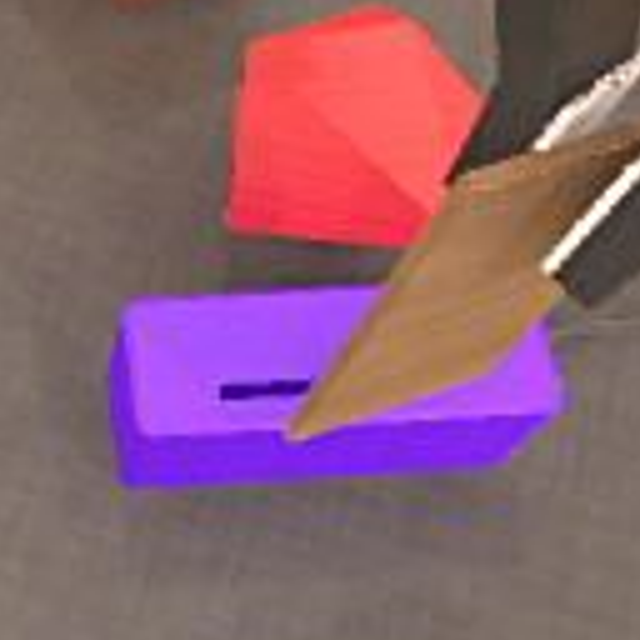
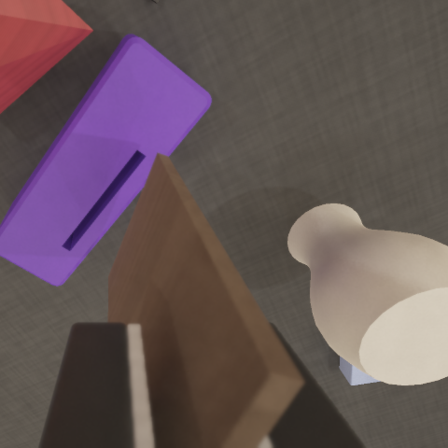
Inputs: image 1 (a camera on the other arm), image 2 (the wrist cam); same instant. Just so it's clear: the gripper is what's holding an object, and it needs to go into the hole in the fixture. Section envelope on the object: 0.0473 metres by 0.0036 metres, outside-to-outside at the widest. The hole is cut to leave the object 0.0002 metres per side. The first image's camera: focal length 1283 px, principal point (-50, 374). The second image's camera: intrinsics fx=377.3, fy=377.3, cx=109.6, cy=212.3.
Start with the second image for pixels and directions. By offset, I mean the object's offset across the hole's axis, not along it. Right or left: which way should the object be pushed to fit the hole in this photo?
It should be pushed to the left.
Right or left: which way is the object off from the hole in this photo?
It's off to the right.
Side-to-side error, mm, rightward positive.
11.9 mm
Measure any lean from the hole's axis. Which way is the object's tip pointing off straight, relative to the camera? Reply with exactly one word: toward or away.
away
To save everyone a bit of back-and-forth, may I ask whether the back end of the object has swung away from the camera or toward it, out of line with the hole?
Toward
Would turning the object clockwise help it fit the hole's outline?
Yes.
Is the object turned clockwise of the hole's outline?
No.
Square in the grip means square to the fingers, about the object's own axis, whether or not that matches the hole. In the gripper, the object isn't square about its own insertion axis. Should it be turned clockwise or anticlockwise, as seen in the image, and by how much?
anticlockwise, 19°
